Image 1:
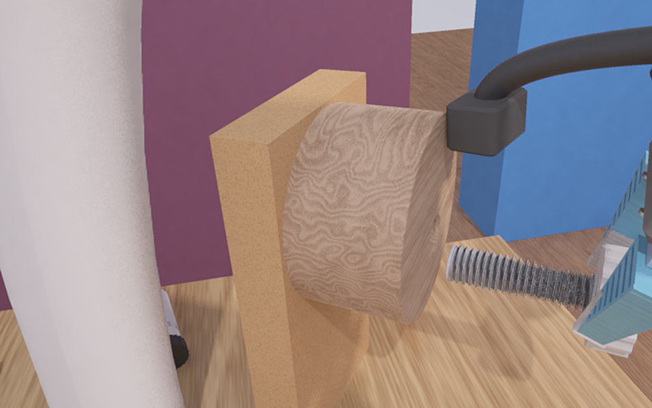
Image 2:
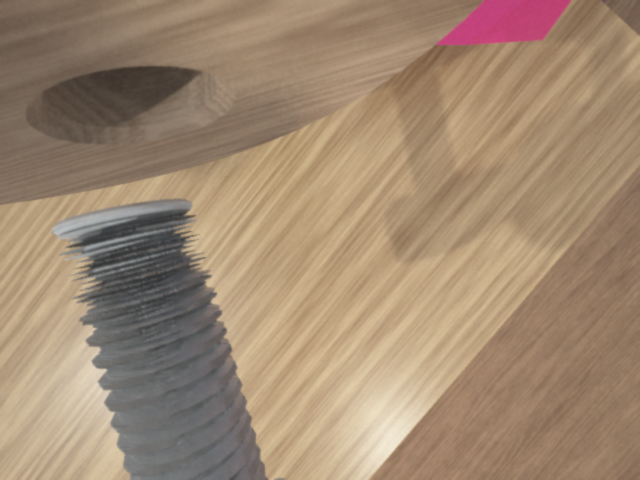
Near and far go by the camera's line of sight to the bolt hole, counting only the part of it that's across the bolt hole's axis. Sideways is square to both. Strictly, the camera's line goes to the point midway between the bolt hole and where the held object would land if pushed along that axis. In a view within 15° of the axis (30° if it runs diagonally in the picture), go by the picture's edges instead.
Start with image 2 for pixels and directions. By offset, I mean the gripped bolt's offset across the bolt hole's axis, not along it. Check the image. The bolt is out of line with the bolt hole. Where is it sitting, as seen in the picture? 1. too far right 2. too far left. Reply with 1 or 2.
2
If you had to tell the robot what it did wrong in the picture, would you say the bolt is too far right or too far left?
I'd say it's too far left.
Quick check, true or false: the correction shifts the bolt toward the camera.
True
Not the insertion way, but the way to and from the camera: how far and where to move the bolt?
10.3 mm closer to the camera
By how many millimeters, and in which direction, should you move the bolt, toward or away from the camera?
10.3 mm toward the camera
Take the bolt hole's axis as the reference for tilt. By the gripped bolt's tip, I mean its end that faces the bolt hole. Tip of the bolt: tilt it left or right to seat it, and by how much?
Left by 2°
